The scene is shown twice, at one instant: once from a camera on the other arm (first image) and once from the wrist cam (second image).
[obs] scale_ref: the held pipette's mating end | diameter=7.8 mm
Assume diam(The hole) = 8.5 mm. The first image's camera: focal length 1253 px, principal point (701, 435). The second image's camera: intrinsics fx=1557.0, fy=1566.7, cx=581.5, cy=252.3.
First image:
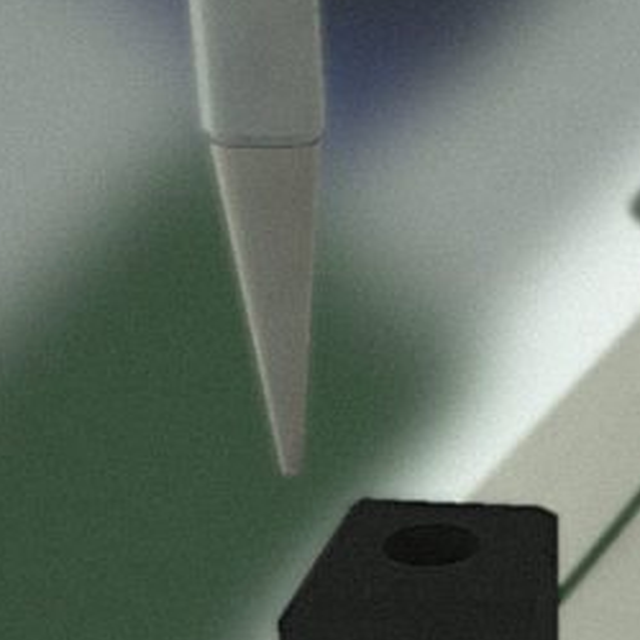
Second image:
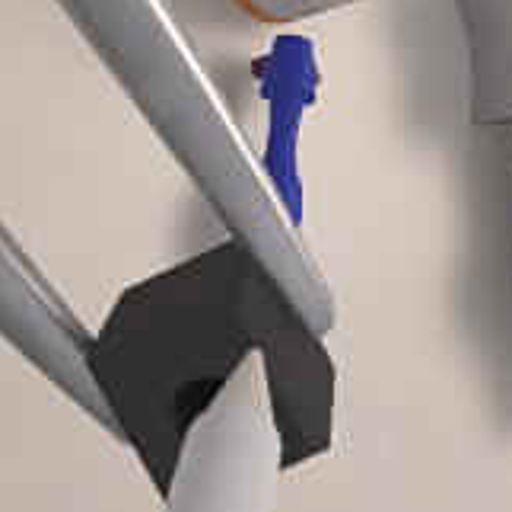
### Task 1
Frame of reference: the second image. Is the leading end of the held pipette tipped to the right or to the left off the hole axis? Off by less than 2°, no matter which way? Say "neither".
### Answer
neither
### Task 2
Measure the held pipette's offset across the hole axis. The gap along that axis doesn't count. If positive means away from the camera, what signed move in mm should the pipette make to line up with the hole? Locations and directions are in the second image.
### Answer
+11.0 mm
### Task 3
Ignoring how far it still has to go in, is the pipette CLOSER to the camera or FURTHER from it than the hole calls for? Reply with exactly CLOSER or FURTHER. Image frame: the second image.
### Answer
CLOSER
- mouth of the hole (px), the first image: (431, 544)
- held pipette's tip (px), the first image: (291, 471)
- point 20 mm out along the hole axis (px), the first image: (424, 327)
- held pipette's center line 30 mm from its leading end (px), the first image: (261, 90)
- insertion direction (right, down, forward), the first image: [-0.05, 0.93, 0.37]
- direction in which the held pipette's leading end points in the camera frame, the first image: [-0.05, 0.93, 0.37]
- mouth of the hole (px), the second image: (207, 411)
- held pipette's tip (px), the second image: (254, 355)
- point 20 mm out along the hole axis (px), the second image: (187, 478)
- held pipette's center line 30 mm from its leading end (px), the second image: (230, 458)
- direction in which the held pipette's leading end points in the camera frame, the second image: [-0.13, -0.25, 0.96]
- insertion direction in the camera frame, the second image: [-0.13, -0.25, 0.96]
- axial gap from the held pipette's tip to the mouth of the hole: 9.1 mm
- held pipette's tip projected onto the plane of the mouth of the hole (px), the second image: (260, 330)
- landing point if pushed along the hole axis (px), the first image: (299, 571)
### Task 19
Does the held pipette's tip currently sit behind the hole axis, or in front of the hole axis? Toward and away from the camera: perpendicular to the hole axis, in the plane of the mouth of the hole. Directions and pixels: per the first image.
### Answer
in front
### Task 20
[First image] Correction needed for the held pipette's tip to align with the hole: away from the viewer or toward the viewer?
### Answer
away
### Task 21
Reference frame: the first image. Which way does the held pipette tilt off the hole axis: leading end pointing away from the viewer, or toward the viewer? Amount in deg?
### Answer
0°
